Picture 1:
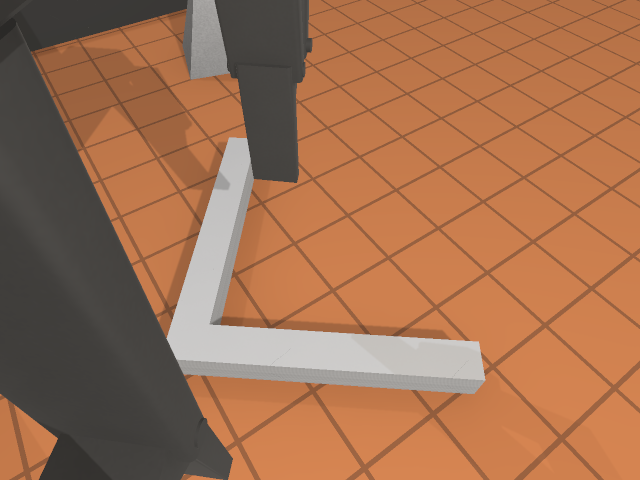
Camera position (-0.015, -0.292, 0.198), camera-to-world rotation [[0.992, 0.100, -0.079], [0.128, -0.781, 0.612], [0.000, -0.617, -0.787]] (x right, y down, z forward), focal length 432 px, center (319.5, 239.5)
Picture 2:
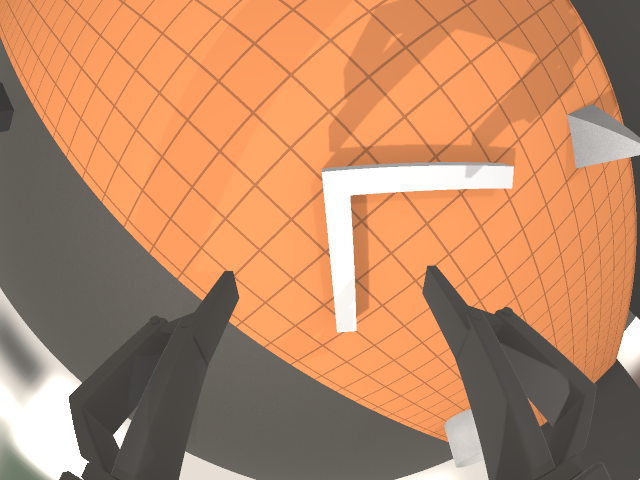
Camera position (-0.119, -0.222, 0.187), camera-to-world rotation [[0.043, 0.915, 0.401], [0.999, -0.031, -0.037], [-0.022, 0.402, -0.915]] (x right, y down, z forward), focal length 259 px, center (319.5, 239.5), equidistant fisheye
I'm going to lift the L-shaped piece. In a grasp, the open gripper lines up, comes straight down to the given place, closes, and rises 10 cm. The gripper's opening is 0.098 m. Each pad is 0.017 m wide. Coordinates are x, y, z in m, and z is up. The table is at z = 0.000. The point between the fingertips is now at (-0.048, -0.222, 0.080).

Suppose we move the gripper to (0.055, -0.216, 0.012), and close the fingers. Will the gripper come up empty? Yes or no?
Yes

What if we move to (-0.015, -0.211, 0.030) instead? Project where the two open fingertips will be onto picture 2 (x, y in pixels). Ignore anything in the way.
(279, 285) and (410, 280)

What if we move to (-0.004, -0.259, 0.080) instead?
(199, 338) and (352, 343)

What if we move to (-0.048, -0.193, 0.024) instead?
(299, 240) and (435, 236)

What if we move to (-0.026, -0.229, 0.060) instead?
(241, 296) and (398, 293)

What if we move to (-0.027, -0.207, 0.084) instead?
(267, 321) and (444, 313)

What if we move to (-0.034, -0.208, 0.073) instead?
(267, 298) and (439, 292)

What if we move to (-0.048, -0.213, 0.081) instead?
(251, 287) and (440, 280)

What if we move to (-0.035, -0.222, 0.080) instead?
(241, 304) and (420, 299)
